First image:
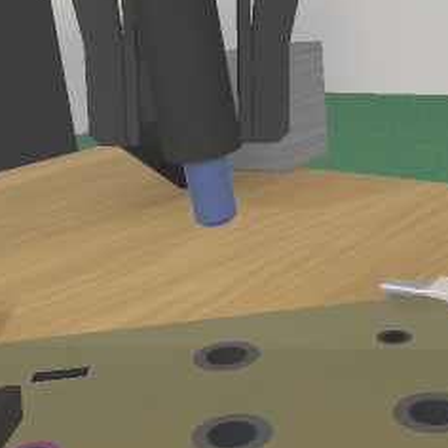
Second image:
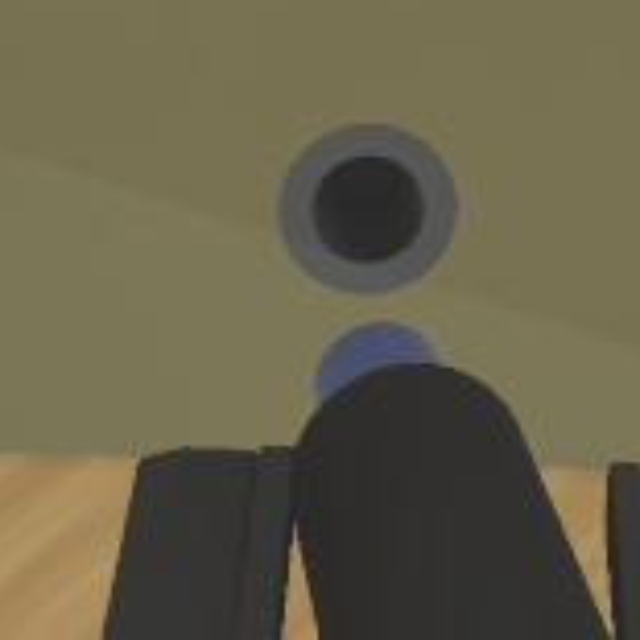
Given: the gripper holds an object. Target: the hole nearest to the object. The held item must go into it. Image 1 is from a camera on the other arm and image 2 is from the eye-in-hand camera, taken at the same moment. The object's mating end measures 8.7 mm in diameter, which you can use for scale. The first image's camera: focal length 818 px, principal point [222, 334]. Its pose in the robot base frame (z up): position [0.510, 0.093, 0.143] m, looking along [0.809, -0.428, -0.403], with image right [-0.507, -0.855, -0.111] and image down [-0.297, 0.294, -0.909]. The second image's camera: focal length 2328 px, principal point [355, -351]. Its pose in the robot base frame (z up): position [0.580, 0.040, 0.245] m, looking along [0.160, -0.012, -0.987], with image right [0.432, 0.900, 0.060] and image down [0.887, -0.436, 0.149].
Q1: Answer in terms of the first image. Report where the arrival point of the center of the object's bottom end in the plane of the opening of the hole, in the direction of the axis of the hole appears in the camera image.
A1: [233, 355]
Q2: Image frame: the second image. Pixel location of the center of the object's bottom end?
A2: [375, 375]
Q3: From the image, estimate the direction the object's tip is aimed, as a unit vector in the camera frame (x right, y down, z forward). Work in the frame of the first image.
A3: [0.19, 0.89, 0.41]
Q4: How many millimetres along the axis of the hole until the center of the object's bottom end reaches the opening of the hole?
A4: 29.6 mm
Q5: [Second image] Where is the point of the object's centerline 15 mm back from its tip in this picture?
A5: [411, 485]
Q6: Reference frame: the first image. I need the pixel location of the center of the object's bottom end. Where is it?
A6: [217, 221]
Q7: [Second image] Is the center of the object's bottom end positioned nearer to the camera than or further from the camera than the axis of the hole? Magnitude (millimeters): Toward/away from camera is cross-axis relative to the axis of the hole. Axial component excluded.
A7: 0.6 mm nearer
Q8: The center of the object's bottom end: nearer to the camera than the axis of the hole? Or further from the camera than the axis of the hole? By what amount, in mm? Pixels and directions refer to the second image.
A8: 0.6 mm nearer
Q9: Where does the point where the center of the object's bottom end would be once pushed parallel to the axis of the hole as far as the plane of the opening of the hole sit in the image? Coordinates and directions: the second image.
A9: [350, 205]
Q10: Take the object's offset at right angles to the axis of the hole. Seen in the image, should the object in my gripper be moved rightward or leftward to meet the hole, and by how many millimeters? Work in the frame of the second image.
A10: Rightward, 1.3 mm
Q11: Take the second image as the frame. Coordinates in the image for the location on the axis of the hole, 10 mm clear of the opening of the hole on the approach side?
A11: [376, 260]
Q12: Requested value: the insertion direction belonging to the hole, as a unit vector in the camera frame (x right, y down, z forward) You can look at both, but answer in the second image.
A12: [-0.06, -0.15, 0.99]
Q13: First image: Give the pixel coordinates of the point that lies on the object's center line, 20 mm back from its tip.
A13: [197, 121]
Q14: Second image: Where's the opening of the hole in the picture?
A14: [368, 209]
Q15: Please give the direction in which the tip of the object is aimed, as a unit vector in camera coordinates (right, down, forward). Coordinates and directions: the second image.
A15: [-0.14, -0.14, 0.98]
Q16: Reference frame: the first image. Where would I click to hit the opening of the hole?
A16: [226, 355]
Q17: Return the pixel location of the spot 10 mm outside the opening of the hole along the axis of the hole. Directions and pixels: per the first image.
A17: [221, 312]
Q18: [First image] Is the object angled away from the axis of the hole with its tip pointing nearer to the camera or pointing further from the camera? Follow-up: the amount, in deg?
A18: 0°
